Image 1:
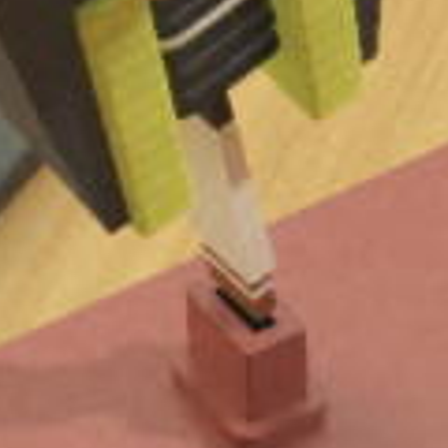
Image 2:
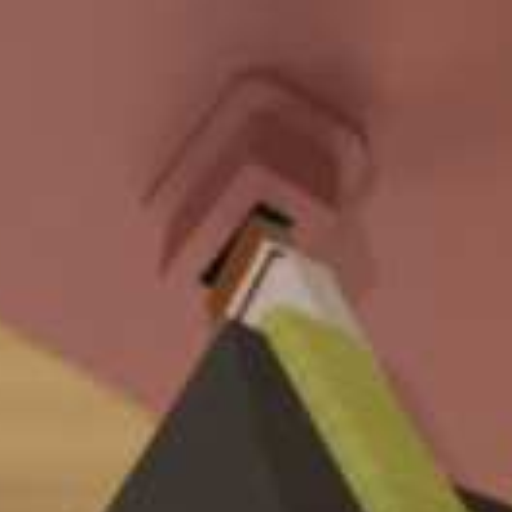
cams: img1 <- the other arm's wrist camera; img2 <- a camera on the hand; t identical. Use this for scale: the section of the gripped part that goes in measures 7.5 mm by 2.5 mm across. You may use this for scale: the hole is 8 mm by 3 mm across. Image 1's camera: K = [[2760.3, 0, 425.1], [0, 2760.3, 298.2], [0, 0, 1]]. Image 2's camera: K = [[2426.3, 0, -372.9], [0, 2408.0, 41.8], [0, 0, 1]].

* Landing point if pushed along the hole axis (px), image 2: (243,253)
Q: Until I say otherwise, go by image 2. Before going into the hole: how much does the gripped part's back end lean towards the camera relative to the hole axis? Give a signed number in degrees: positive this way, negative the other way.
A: 3
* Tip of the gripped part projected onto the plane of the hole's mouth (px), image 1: (244,305)
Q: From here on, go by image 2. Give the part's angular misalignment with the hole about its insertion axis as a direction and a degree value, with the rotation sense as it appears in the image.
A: anticlockwise 7 deg
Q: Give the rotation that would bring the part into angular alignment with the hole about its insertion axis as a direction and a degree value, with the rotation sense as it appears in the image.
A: clockwise 7 deg
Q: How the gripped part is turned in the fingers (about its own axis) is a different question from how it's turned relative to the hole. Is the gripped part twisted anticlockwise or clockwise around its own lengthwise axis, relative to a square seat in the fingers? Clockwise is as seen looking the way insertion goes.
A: Anticlockwise
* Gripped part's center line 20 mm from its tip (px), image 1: (219,184)
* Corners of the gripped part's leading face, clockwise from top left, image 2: (250,213), (282,225), (235,314), (203,303)
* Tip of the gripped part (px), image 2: (242,264)
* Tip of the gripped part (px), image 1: (243,293)
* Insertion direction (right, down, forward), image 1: [-0.02, 0.73, 0.68]
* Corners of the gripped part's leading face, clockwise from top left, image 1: (210,278), (229,264), (277,308), (258,323)
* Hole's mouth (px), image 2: (245,251)
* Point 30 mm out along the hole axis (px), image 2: (221,471)
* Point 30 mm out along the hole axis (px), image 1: (237,77)
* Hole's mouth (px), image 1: (245,306)
